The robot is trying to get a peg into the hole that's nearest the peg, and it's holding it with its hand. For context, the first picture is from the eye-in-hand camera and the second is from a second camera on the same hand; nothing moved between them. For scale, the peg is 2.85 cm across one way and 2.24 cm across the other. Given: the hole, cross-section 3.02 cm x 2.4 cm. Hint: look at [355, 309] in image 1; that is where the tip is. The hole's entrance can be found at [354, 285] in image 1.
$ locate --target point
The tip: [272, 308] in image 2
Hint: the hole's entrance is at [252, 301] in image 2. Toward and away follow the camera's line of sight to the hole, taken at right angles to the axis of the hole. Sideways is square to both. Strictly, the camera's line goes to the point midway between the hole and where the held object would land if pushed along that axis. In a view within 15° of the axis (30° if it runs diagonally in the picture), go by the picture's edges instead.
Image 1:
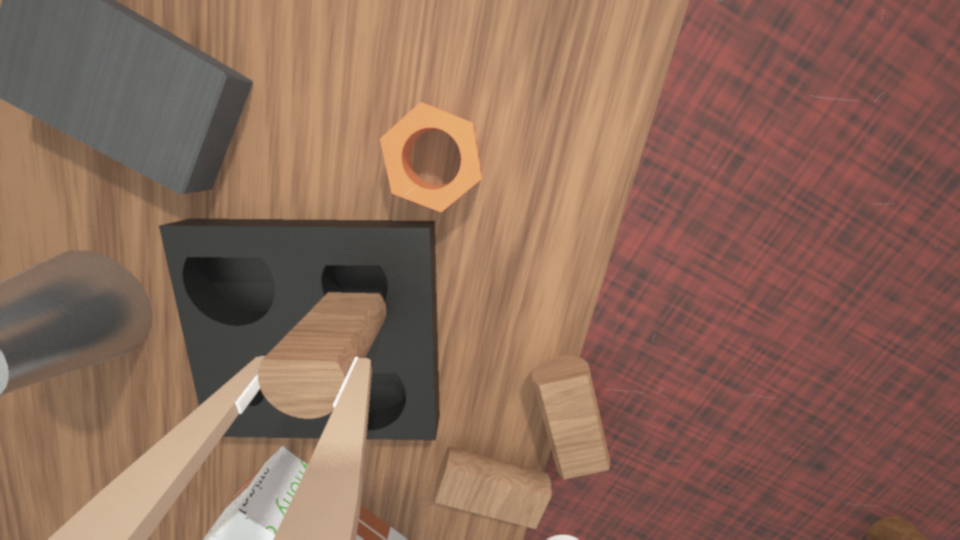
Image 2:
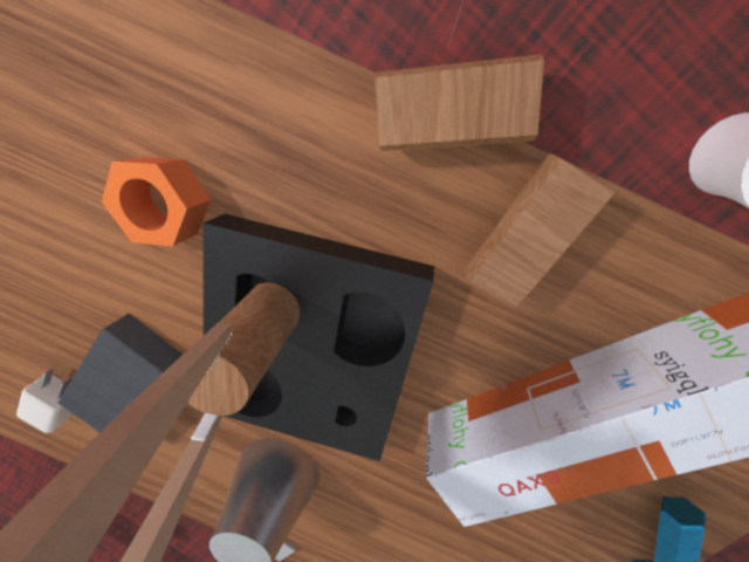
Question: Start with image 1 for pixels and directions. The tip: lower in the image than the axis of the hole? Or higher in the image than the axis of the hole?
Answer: Lower
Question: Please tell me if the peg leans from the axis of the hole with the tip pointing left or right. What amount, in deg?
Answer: Left, 0.3 deg
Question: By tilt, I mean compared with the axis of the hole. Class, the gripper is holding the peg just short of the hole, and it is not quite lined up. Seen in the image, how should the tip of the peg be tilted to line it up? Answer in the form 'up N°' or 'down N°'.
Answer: down 1.9°
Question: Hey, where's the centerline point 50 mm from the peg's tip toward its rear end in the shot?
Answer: [311, 369]
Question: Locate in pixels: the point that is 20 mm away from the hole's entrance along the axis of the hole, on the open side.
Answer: [338, 300]
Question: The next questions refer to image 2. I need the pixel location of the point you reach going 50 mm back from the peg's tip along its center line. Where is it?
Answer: [220, 371]
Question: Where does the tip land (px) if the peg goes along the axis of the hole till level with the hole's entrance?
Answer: [273, 307]
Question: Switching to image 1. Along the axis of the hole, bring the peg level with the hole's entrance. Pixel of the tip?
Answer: [356, 308]
